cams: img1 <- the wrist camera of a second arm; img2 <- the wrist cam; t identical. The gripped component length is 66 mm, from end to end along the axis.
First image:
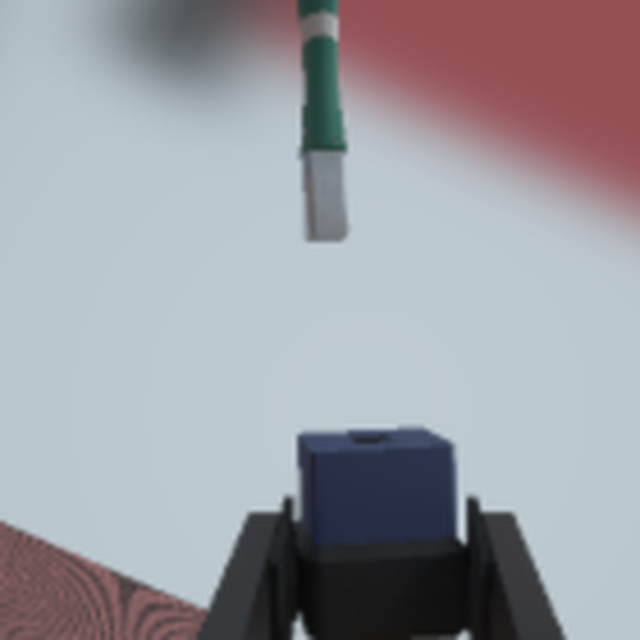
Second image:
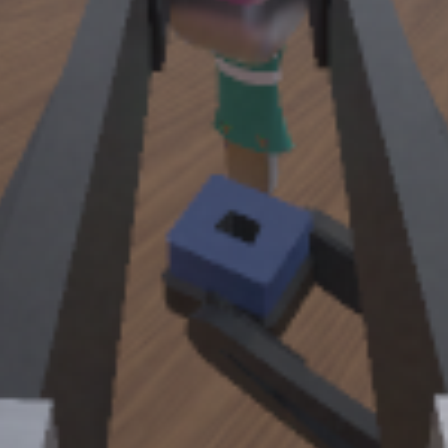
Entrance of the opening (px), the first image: (372, 439)
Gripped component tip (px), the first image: (326, 239)
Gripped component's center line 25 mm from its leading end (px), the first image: (319, 37)
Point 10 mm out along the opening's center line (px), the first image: (369, 359)
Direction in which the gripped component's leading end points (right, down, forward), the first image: [0.04, 1.00, 0.04]
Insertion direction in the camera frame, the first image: [0.03, 0.99, 0.10]
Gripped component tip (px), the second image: (256, 177)
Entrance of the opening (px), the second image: (239, 226)
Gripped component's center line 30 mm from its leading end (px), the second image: (244, 38)
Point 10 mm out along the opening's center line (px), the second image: (239, 193)
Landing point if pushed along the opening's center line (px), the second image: (255, 264)
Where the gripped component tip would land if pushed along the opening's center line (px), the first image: (333, 447)
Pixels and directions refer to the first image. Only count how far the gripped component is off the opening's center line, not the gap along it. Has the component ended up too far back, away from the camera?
No
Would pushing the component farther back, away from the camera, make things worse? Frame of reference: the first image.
No
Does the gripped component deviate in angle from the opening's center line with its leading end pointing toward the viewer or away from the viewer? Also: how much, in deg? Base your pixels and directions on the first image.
Toward, 4°
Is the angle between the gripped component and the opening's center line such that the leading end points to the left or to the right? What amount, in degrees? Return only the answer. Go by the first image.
Right, 1°
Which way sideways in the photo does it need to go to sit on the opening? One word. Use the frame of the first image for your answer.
right
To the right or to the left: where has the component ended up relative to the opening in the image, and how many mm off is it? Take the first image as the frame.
To the left, 5 mm
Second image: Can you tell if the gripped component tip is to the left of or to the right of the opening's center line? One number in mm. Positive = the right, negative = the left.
+3
